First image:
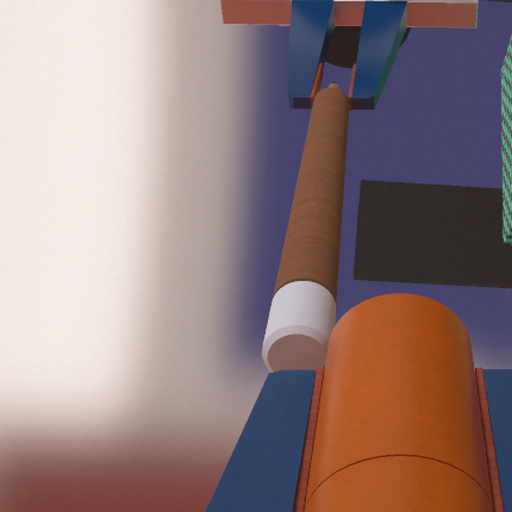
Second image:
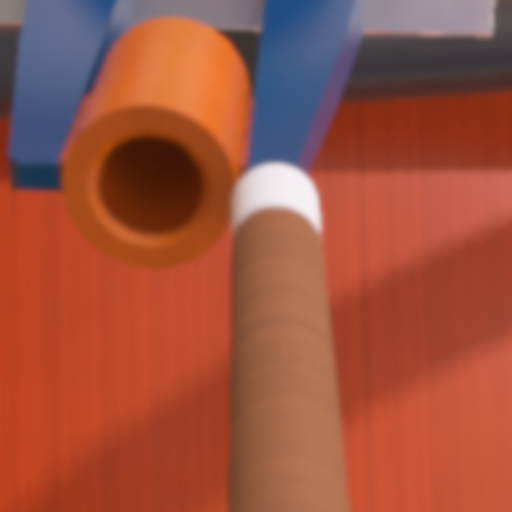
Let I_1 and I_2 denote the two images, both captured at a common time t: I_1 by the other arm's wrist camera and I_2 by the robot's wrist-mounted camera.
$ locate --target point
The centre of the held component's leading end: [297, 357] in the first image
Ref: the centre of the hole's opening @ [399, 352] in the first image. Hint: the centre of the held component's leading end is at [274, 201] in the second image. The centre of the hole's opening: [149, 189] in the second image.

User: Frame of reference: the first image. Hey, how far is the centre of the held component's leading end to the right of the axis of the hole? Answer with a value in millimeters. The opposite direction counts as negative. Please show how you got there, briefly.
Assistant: Leading end at [297, 357], hole at [399, 352]
Gap along the axis ≈ 0.4 mm
Pushed straight in, it lands at [296, 359]
Its miss has a component of 102.0 px to the left
Scale that way ≈ 6.18 px/mm
Offset = 102.0 / 6.18 = 16.5 mm
=> -16.5

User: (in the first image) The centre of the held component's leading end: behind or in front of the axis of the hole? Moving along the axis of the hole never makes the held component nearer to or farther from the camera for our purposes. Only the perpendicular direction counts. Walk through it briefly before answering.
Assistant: The first image: leading end at [297, 357], hole at [399, 352]
The second image: leading end at [274, 201], hole at [149, 189]
Let g be the gap along the axis, d the offset away from the first image's camera, and s the offset to the right in the first image
s ≈ -16.5 mm
In the first image it looks -0.8 mm out along the axis: 0.64 g - 0.77 d - 0.08 s = -0.8
In the second image it looks -2.9 mm out along the axis: 0.37 g + 0.86 d + 0.35 s = -2.9
Solving: g = 0.5 mm, d = 3.1 mm
=> behind

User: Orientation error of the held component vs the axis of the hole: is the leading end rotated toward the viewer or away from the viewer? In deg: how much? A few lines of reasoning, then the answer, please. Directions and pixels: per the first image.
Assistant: Leading end at [297, 357]
50 mm back along its center line: [316, 214]
If it were straight, that would be at [326, 211]
The difference has a component of 4.6 px away from the viewer
At about 3.88 px/mm, that's 4.6 / 3.88 = 1.2 mm
Its tail end leans asin(1.2 / 50) = 1° that way, so its leading end points toward the viewer
=> toward, 1 degree

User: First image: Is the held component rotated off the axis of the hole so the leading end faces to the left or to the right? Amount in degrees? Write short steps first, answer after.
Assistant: Leading end at [297, 357]
50 mm back along its center line: [316, 214]
If it were straight, that would be at [326, 211]
The difference has a component of 9.5 px to the left
At about 4.47 px/mm, that's 9.5 / 4.47 = 2.1 mm
Its tail end leans asin(2.1 / 50) = 2° that way, so its leading end points to the right
=> right, 2 degrees
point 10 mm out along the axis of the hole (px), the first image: [400, 315]
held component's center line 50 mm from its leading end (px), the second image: [282, 381]
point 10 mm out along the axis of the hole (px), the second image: [142, 217]
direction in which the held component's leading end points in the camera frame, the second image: [-0.07, -0.52, 0.85]
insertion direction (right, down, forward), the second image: [-0.03, -0.51, 0.86]
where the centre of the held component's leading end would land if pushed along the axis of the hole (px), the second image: [274, 200]

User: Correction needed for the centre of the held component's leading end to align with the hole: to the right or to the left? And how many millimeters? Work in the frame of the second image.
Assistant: left, 16.7 mm
